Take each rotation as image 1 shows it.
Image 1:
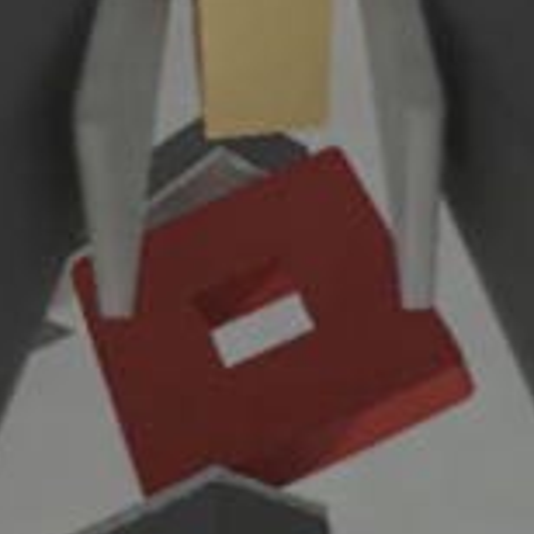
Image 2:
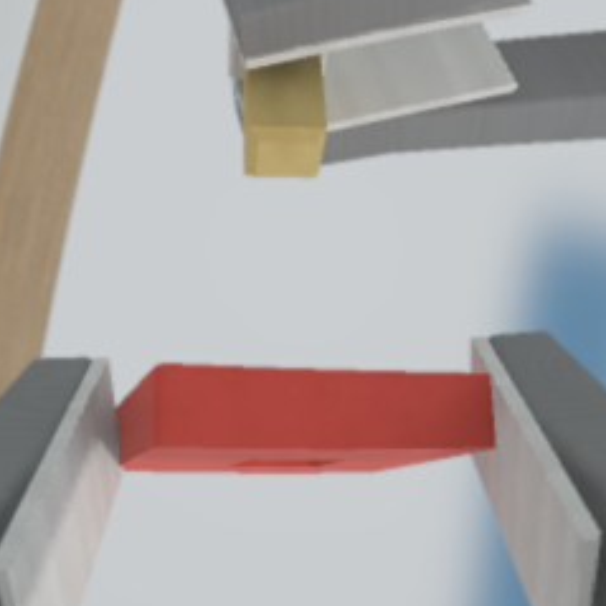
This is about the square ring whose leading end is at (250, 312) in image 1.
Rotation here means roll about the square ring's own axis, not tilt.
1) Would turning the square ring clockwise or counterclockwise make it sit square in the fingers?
clockwise

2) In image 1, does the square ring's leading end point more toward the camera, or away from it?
toward
